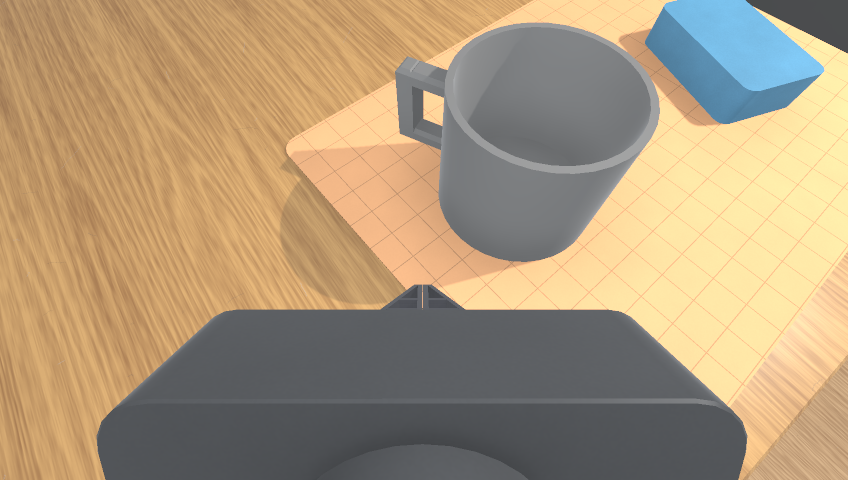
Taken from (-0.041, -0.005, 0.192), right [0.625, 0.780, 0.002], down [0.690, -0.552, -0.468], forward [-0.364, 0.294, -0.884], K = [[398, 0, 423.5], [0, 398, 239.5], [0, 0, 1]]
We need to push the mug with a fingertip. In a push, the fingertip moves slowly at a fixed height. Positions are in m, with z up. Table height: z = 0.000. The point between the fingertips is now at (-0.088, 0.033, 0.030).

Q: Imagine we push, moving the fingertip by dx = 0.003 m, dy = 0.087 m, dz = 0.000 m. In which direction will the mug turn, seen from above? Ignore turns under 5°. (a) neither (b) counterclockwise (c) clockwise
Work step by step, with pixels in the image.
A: The push goes from (422, 291) to (564, 192).
In the image, it goes mostly right.
The center of mass is at (515, 155).
The push's line passes below the center of mass.
Pushing right, below the center of mass, turns it counterclockwise.
Answer: b
